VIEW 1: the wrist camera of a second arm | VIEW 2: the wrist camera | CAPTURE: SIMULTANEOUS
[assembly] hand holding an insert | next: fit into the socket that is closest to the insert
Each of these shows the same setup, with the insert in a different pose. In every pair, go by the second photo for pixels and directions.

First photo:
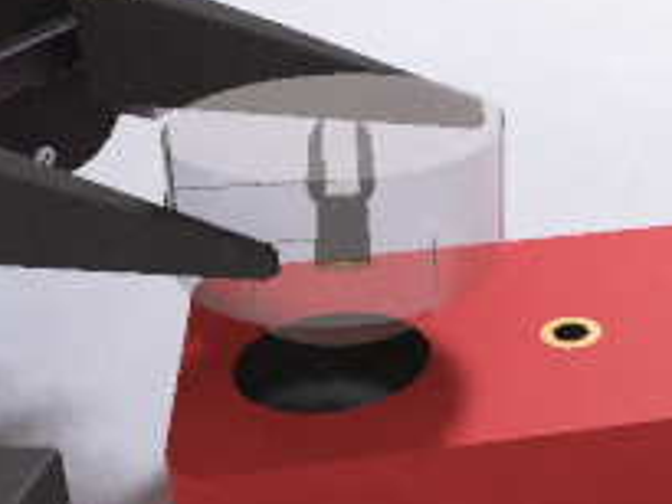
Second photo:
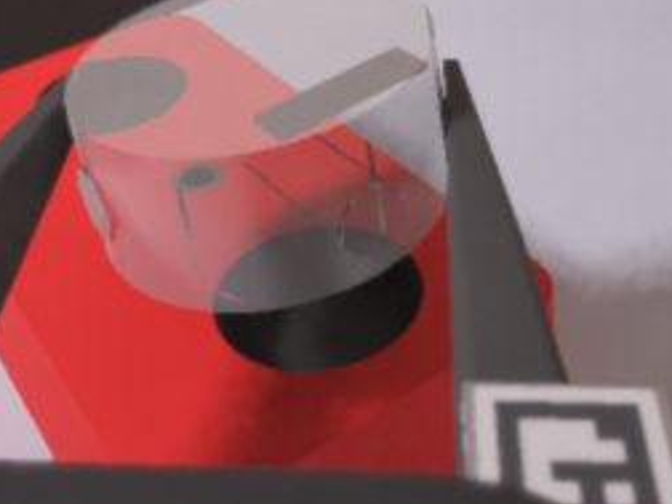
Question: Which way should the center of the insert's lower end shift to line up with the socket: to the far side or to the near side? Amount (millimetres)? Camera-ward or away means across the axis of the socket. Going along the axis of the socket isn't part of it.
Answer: 2 mm to the near side
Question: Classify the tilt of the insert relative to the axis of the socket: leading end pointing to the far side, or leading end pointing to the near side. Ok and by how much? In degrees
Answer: 0.6 degrees to the near side
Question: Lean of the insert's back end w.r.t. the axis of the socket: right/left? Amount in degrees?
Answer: 3.5 degrees left

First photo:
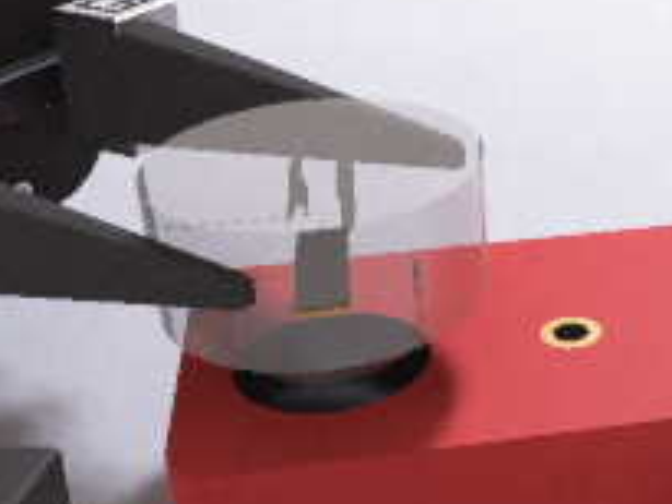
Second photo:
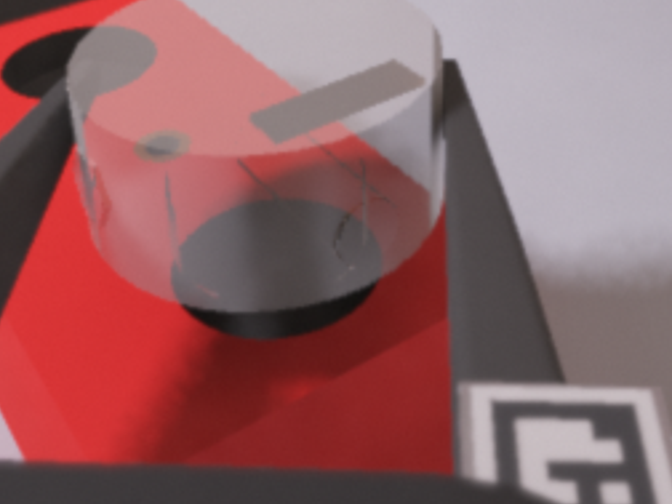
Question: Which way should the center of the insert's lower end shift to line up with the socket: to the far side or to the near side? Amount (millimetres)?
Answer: 0 mm
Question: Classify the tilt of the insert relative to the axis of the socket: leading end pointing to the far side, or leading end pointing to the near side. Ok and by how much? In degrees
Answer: 0.0 degrees
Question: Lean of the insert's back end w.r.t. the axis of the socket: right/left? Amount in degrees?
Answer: 0.1 degrees right

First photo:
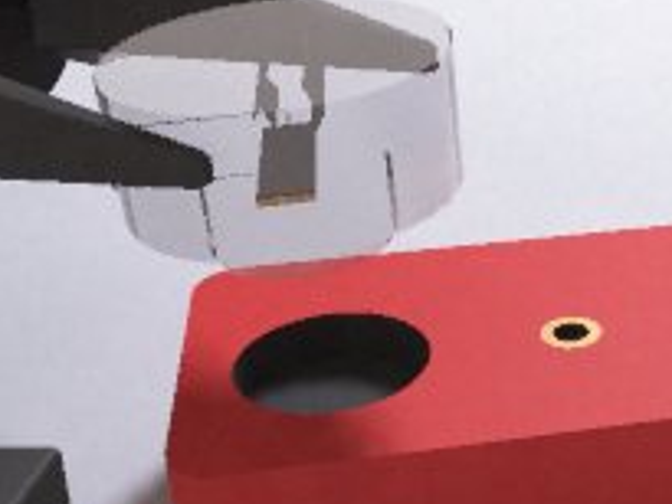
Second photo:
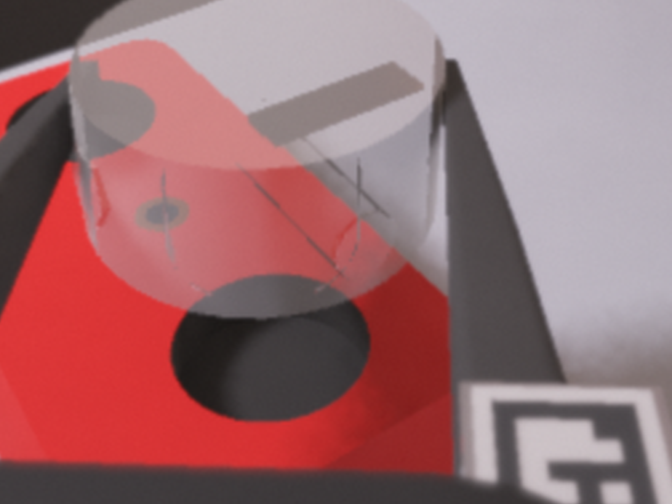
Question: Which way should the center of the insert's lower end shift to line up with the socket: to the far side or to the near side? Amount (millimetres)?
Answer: 3 mm to the far side
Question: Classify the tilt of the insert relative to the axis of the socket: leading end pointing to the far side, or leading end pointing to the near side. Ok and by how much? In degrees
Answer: 1.7 degrees to the far side
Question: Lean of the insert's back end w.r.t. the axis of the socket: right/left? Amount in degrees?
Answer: 1.5 degrees right
